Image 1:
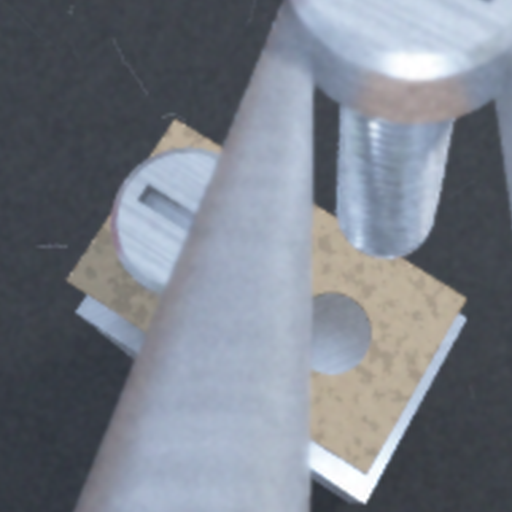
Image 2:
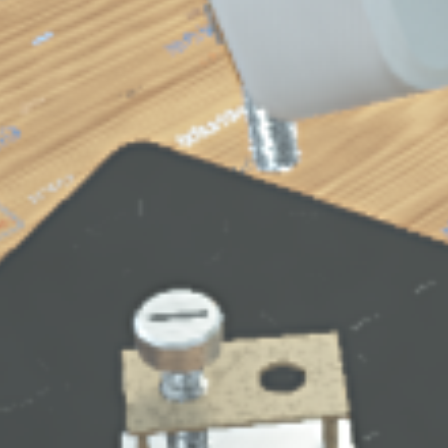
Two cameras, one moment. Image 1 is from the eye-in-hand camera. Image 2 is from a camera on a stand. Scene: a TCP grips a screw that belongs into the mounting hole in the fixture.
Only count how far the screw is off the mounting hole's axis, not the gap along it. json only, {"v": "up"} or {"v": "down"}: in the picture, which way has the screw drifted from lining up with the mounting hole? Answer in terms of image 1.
{"v": "up"}
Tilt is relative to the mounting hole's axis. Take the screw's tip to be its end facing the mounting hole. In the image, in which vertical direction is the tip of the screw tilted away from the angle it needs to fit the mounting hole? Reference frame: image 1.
Down
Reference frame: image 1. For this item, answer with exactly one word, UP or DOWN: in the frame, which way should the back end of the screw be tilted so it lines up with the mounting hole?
DOWN
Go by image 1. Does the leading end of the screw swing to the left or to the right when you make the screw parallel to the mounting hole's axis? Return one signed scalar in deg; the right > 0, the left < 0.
0
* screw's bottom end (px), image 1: [385, 214]
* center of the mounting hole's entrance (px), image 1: [331, 332]
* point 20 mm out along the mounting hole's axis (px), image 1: [334, 317]
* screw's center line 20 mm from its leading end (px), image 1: [393, 145]
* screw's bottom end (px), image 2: [277, 162]
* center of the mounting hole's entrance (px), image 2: [282, 377]
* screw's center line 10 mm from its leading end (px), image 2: [271, 127]
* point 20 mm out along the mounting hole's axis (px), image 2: [280, 321]
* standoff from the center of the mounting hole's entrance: 65.6 mm
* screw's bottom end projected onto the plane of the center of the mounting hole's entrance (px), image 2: [284, 356]
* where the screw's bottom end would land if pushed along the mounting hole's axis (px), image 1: [364, 292]
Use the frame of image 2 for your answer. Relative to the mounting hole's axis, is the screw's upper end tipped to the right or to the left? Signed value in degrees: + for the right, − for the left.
-6
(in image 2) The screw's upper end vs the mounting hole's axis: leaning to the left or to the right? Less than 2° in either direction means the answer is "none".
left
